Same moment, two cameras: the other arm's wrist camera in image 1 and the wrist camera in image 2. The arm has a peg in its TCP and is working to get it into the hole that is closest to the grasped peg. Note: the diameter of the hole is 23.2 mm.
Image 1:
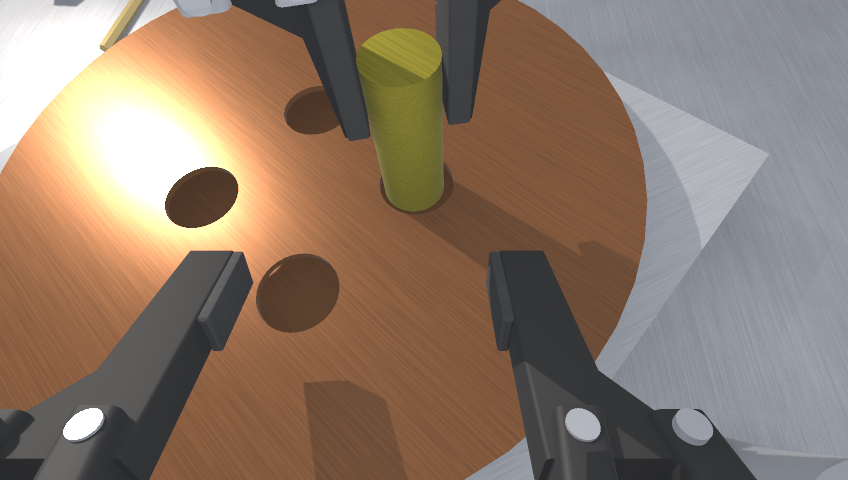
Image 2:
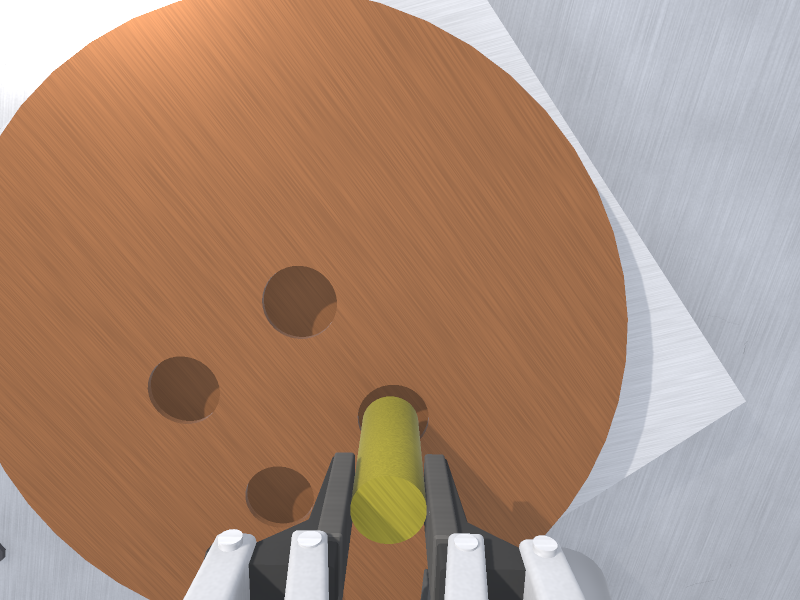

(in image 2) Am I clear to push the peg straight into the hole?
Yes. It's lined up and straight, so push it straight in.
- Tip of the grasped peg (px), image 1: [414, 186]
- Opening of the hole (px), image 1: [416, 182]
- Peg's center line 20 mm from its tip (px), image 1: [409, 143]
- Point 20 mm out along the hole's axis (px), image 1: [411, 139]
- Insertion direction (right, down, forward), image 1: [0.05, 0.47, 0.88]
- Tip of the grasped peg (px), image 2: [390, 422]
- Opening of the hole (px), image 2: [393, 418]
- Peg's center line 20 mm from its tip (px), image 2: [389, 452]
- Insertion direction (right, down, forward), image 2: [0.00, -0.22, 0.97]
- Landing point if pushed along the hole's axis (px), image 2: [390, 422]
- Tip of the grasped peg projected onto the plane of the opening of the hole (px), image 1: [414, 186]
